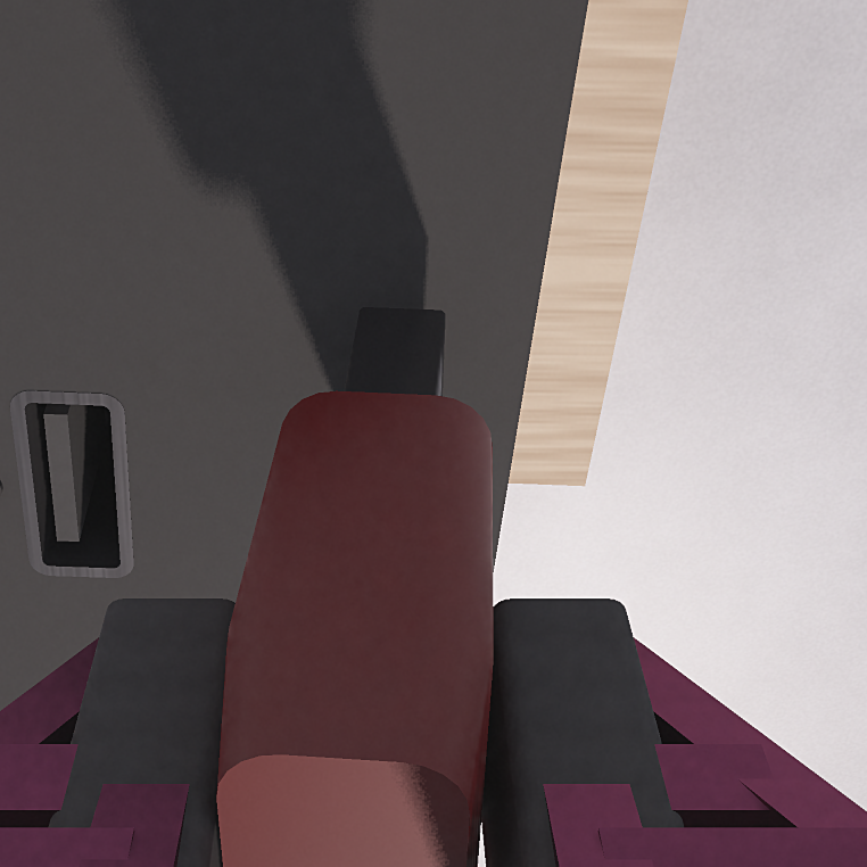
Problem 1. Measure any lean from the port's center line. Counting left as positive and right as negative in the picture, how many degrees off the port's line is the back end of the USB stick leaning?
6°

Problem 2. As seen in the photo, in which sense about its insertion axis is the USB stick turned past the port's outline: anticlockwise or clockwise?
anticlockwise

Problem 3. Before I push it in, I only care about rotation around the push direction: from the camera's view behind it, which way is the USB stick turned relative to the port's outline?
Counterclockwise

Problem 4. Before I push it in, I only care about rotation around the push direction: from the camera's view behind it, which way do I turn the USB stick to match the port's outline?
Clockwise

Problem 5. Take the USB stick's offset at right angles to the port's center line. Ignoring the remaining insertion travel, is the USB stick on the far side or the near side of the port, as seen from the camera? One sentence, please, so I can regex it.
It is on the near side.

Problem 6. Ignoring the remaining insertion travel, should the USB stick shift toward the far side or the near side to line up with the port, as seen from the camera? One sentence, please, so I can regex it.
It should shift toward the far side.

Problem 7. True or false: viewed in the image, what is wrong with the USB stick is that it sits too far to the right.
True

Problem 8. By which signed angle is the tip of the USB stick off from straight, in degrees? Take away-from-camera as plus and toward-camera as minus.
+2°
